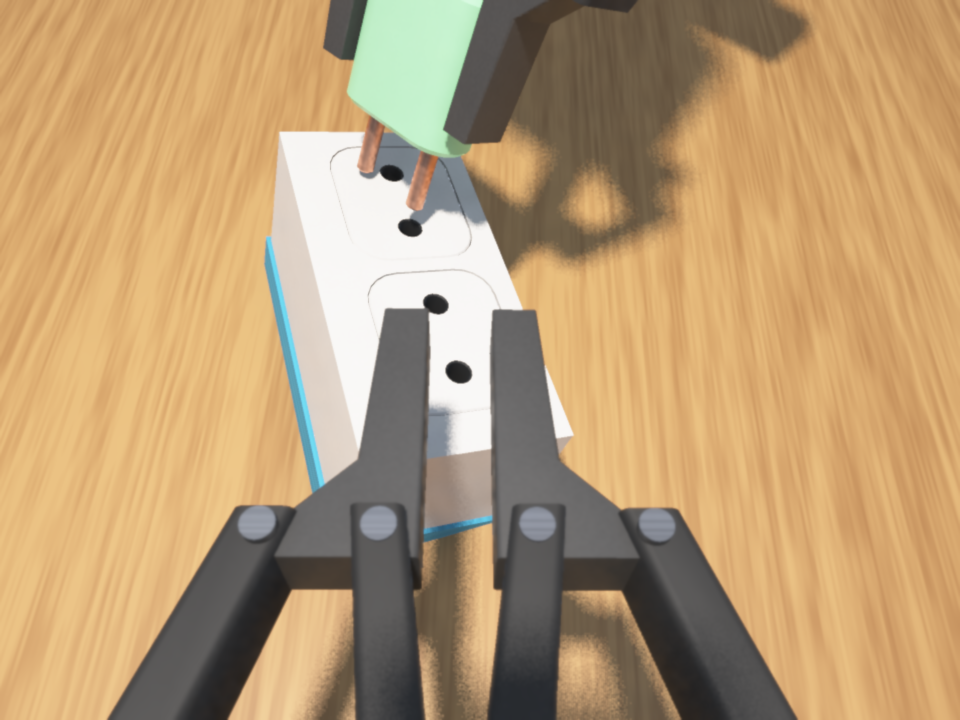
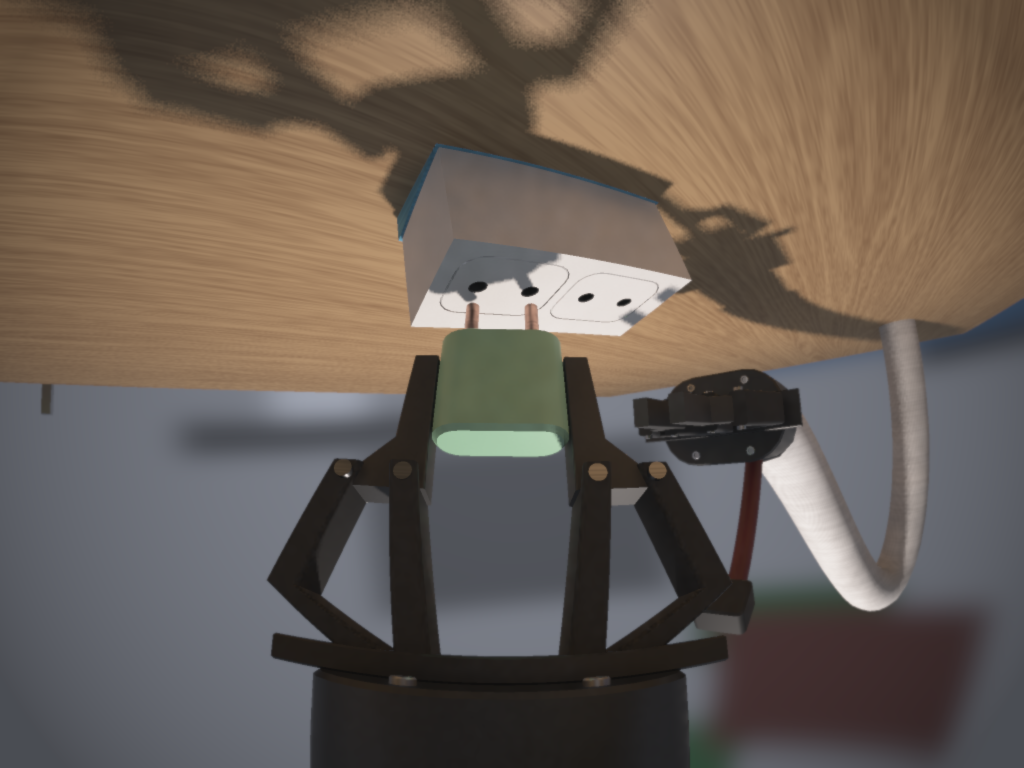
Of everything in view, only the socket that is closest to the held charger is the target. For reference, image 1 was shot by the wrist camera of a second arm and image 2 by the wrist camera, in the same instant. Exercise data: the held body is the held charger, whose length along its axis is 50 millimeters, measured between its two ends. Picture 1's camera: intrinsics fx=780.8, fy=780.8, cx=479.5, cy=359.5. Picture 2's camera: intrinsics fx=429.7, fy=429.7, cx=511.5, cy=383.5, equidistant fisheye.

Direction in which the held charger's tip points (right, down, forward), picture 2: [-0.01, -0.81, 0.58]
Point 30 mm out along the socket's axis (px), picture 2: (524, 373)
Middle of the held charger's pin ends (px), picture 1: (388, 188)
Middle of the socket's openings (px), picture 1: (400, 199)

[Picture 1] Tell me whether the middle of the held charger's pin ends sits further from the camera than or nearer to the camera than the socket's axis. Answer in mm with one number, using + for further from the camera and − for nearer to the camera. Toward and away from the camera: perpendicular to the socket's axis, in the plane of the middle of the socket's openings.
-2

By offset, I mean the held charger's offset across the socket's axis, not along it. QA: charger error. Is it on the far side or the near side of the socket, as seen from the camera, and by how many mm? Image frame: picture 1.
Near side, 2 mm

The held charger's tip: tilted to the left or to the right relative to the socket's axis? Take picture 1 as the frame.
Left

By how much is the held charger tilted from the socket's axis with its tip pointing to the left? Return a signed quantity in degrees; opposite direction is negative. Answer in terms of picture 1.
2
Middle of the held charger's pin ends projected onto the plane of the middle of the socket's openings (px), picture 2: (499, 296)
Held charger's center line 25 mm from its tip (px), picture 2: (501, 366)
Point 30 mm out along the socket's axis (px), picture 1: (425, 103)

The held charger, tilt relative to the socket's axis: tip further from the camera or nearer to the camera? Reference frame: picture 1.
Nearer
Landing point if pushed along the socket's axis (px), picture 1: (385, 200)

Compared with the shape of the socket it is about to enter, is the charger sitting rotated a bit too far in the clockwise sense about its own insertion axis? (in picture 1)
No

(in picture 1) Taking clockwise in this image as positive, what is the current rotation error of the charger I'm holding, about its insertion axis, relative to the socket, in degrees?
-23°
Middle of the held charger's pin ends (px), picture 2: (501, 306)
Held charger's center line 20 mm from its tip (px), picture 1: (410, 111)
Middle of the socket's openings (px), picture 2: (504, 289)
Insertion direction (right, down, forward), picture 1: [-0.26, 0.56, 0.79]

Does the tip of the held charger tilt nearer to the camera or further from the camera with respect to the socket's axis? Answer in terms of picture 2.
Further

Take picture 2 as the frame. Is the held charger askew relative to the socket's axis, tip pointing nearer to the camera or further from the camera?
Further
